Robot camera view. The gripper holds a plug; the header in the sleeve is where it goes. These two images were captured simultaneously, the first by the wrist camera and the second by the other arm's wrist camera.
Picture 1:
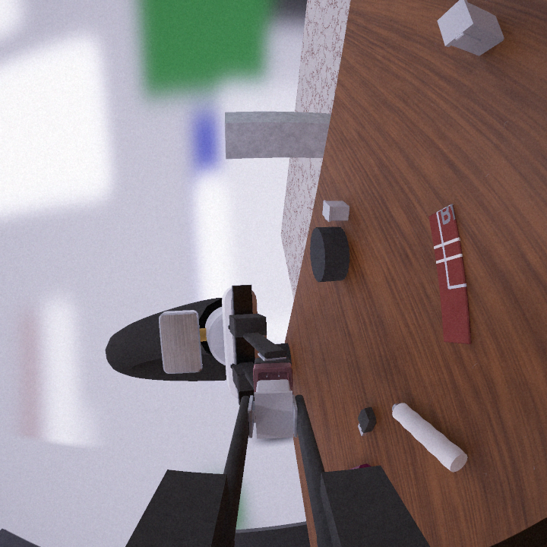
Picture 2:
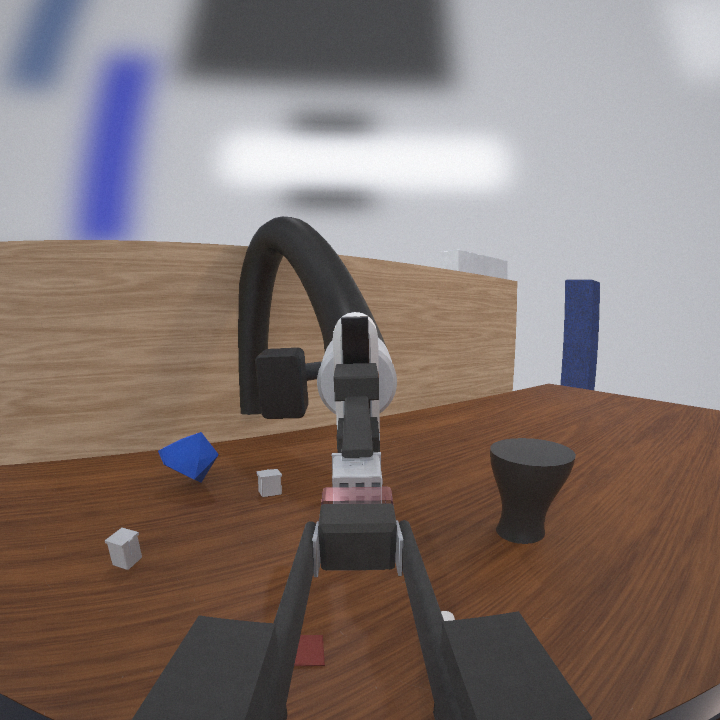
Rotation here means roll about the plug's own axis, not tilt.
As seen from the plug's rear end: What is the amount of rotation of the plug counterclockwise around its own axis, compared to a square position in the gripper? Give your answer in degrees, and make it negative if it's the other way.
1
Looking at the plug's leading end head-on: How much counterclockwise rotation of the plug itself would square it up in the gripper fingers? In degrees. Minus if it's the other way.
1
